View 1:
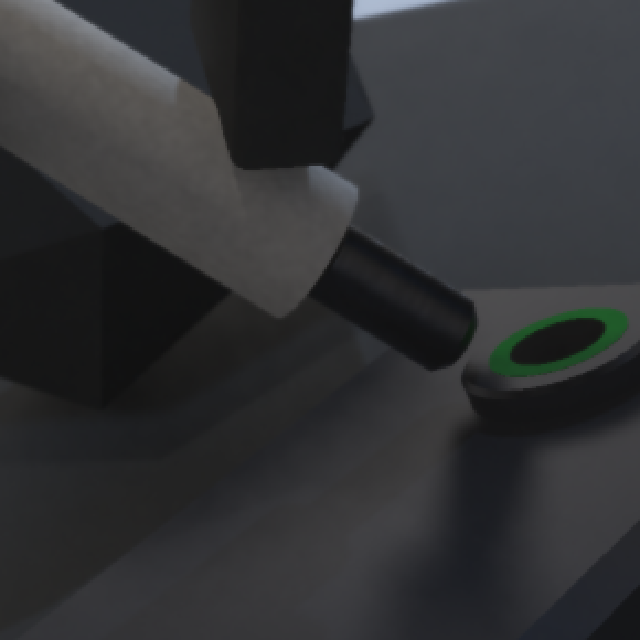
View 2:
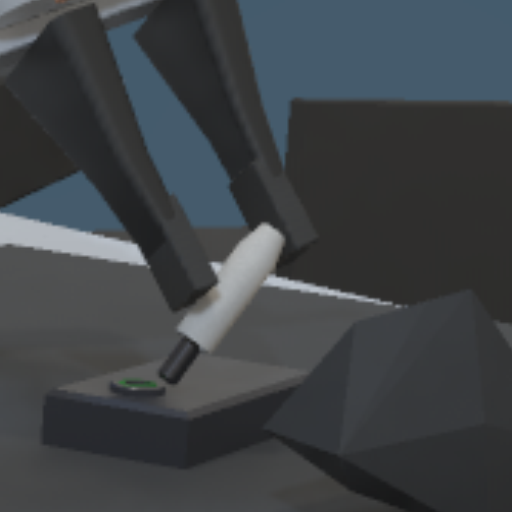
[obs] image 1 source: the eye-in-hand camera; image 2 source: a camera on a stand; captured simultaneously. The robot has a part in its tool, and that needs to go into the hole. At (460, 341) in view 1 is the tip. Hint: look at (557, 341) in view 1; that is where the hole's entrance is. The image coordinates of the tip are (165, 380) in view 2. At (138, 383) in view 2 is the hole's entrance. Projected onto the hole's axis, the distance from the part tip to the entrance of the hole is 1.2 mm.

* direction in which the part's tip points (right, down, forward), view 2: [-0.58, 0.80, -0.16]
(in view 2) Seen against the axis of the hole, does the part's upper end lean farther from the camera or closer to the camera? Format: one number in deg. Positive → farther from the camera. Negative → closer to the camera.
15
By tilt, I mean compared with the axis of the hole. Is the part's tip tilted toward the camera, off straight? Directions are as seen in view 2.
Yes.
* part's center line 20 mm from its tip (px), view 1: (197, 178)
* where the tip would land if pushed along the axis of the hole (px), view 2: (164, 386)
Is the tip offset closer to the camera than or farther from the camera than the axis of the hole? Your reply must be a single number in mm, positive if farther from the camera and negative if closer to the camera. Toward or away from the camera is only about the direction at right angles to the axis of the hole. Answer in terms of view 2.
-0.6
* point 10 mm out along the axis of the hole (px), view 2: (141, 341)
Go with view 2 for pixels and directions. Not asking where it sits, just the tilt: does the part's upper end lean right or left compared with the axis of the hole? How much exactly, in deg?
31 deg right
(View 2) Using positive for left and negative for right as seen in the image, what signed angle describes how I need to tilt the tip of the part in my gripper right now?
-31°
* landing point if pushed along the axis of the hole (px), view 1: (468, 358)
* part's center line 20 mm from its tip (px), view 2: (216, 311)
